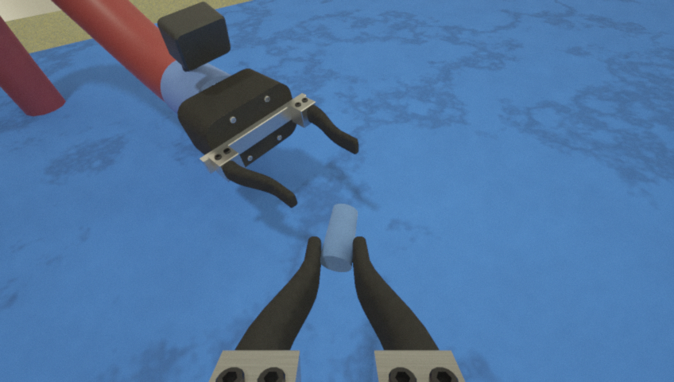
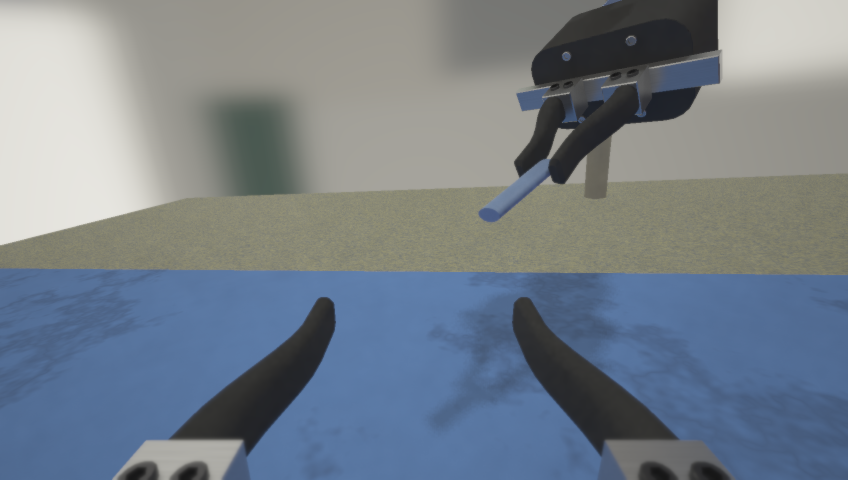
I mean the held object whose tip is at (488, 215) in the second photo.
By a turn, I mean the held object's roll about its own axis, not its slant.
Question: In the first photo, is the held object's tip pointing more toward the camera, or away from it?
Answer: away
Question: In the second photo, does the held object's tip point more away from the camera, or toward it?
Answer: toward
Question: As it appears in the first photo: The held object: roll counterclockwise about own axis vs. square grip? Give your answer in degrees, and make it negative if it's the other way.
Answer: -14
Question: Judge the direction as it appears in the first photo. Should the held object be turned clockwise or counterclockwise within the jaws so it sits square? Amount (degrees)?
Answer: counterclockwise, 14°
